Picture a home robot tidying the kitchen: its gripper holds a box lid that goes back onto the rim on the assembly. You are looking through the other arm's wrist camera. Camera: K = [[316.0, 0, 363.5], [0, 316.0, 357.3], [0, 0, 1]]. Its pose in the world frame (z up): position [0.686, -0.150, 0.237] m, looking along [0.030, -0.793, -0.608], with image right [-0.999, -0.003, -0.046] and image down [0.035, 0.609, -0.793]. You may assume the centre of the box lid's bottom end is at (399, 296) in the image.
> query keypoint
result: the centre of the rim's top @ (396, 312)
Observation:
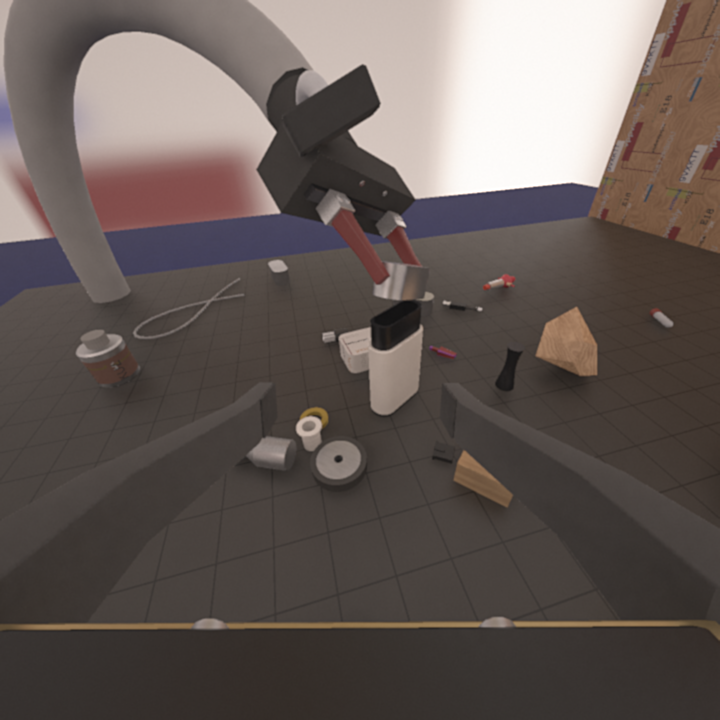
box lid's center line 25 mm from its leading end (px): (405, 266)
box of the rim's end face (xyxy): [370, 299, 421, 327]
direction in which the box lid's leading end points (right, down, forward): [-0.15, 0.94, 0.32]
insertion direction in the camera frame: [0.05, 0.79, 0.61]
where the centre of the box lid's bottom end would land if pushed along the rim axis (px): (399, 308)

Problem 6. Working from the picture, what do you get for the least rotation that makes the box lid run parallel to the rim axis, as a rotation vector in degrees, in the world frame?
[-18, 11, 0]

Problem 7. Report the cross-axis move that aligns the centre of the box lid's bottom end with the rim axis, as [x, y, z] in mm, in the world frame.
[2.9, 7.9, 0.0]

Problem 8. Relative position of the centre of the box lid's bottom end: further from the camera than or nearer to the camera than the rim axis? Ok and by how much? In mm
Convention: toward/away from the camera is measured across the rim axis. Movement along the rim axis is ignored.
further, 8.1 mm

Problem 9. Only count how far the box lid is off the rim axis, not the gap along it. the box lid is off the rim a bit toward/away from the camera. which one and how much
away, 8.1 mm

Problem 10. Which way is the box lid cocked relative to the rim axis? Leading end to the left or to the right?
left

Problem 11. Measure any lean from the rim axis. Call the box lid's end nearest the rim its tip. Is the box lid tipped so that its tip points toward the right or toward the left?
Its tip points toward the left.

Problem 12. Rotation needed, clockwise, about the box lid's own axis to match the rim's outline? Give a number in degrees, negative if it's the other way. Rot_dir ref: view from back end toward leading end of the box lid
7

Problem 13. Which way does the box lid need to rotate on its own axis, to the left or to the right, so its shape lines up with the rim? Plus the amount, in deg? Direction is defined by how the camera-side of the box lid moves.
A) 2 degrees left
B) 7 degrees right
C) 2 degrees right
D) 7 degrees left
D

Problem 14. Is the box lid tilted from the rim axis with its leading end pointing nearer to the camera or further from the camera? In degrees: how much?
nearer, 20 degrees

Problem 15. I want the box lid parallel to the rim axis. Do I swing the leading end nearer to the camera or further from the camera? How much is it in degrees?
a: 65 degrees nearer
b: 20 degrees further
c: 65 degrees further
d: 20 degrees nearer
b

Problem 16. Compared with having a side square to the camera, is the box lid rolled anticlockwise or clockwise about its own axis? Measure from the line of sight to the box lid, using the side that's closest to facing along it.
clockwise
